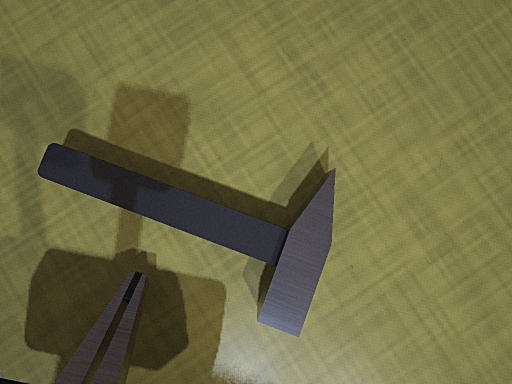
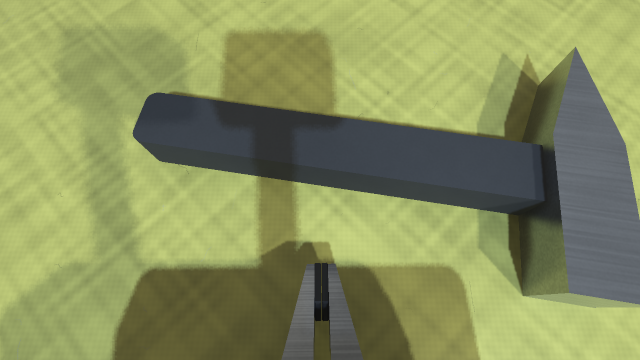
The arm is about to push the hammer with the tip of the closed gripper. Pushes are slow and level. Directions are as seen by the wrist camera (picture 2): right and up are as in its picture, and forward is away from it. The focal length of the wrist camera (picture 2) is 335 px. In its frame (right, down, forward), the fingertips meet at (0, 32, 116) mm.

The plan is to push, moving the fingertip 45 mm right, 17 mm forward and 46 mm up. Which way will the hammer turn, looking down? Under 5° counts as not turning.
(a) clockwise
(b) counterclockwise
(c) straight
a
